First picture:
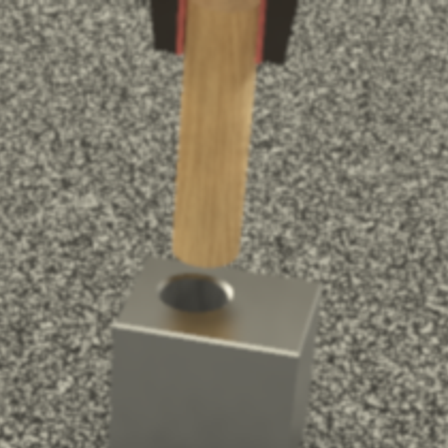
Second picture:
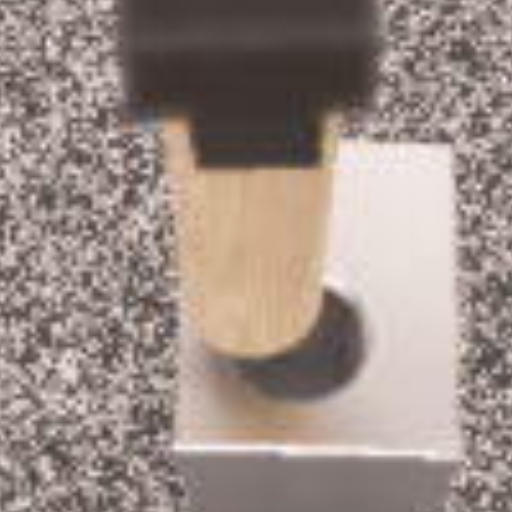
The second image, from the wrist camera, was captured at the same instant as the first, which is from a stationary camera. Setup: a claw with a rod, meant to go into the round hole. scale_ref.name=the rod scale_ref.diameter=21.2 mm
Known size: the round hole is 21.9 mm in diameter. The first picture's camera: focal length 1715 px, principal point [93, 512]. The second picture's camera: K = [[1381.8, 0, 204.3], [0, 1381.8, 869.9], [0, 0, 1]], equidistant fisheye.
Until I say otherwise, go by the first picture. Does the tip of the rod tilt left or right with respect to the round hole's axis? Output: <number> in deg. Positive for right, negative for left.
0
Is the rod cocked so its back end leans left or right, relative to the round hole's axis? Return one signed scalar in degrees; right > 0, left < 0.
0
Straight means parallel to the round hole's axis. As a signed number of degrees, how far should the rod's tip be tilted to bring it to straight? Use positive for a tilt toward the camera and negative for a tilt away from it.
+2°
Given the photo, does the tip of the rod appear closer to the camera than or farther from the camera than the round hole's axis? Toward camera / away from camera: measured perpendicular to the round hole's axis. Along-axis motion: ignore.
Farther
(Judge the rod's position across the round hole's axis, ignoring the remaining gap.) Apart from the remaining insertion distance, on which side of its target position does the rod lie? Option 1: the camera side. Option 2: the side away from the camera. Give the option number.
2
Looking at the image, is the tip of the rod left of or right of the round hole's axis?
Right
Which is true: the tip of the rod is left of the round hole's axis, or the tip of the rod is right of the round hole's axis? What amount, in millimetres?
3 mm right
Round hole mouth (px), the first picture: [194, 292]
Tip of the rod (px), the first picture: [205, 249]
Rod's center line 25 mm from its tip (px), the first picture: [211, 179]
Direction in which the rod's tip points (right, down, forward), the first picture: [-0.02, 0.76, 0.65]
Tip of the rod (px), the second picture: [251, 294]
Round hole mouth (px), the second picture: [296, 334]
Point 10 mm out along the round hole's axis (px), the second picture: [296, 309]
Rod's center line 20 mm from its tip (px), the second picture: [251, 232]
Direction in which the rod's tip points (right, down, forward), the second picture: [0.03, 0.04, 1.00]
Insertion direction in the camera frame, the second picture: [0.07, 0.03, 1.00]
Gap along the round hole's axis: 12 mm
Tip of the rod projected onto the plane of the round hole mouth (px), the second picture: [254, 326]
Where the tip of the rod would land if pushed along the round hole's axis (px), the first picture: [203, 282]
